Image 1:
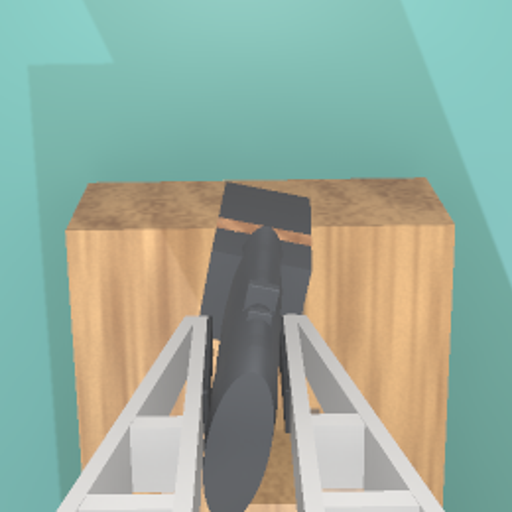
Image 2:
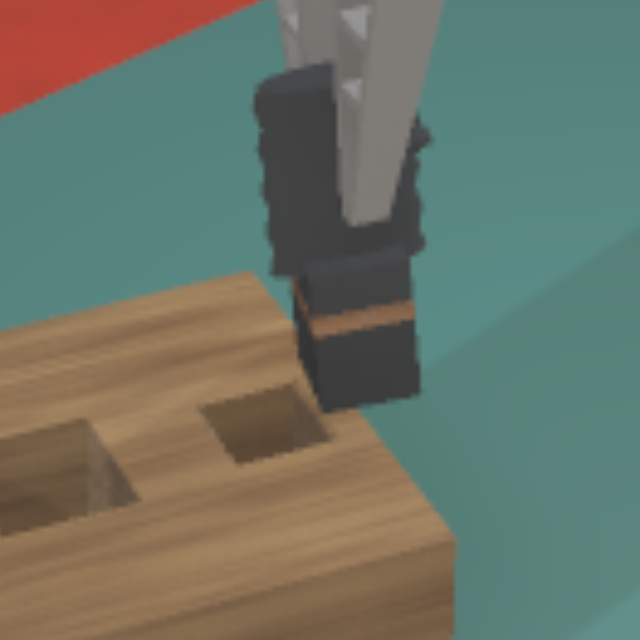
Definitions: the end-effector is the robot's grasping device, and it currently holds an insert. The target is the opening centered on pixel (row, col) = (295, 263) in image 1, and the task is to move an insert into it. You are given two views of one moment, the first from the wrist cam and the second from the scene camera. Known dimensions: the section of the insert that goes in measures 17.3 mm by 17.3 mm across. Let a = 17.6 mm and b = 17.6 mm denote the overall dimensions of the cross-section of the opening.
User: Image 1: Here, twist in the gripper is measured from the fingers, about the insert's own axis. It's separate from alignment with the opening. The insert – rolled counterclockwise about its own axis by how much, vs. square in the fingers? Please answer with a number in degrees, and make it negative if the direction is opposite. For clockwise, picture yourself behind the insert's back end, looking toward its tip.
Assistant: -10.9

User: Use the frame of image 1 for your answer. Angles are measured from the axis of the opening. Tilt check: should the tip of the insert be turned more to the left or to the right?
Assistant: left

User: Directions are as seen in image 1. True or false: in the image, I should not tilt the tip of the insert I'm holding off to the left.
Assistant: False

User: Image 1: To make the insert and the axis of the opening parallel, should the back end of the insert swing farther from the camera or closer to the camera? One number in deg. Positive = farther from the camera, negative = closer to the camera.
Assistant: -3.6

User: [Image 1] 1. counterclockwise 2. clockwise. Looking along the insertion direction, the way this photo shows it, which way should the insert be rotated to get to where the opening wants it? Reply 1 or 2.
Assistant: 1

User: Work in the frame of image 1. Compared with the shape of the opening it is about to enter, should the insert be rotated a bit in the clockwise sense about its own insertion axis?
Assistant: No

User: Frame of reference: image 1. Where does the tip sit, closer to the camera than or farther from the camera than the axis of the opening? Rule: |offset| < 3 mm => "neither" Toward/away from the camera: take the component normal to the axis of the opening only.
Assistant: Closer
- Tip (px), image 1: (260, 225)
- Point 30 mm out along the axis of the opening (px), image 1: (268, 387)
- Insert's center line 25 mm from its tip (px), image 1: (253, 297)
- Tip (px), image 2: (359, 379)
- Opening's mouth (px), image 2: (264, 419)
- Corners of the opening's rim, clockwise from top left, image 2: (196, 402), (290, 378), (334, 437), (238, 462)
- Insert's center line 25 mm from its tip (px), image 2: (347, 252)
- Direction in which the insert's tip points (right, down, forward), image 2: [0.12, 0.91, 0.41]
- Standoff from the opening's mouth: 3.0 mm
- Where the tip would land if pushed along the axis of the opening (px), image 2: (359, 393)
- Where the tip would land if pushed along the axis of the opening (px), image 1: (260, 218)
